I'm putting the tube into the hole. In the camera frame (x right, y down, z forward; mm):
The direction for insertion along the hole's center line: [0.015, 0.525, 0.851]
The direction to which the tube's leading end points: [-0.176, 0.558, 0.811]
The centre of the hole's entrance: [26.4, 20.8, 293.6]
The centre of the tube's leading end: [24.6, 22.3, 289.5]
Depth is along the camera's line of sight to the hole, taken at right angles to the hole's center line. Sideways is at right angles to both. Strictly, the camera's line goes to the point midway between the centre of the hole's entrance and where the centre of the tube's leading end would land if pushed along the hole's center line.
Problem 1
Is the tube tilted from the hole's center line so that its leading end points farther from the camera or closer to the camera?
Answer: closer

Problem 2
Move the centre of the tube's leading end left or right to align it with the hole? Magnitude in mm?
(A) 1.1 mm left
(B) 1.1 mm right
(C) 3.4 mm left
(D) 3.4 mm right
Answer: B

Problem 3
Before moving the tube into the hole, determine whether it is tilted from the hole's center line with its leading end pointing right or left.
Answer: left

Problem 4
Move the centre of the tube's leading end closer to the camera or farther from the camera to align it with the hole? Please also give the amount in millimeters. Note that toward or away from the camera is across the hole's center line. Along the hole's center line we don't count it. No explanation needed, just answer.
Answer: farther, 3.7 mm
